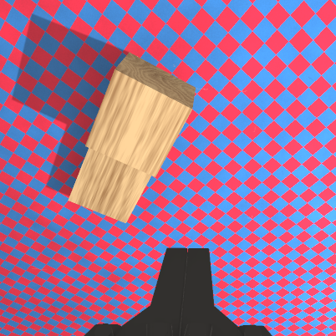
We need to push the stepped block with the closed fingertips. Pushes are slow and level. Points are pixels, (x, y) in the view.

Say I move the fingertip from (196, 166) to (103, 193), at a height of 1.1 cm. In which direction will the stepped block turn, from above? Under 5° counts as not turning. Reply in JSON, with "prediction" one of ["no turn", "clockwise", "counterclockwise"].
{"prediction": "clockwise"}
